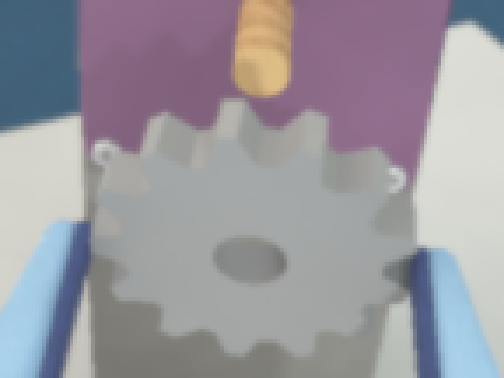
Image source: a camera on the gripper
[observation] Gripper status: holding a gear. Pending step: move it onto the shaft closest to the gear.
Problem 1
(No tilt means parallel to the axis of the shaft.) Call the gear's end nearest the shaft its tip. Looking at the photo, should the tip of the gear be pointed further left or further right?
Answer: It should be pointed further left.
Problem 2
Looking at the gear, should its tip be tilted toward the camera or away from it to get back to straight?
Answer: away
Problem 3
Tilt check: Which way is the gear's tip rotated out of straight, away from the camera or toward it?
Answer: The tip is rotated 5° toward the camera.
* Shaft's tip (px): (260, 73)
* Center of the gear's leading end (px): (256, 221)
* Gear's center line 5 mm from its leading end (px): (252, 248)
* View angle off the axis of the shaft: 34°
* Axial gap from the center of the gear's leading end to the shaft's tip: 35.6 mm
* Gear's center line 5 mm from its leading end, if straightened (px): (254, 246)
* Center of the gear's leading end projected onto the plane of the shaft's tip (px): (267, 75)
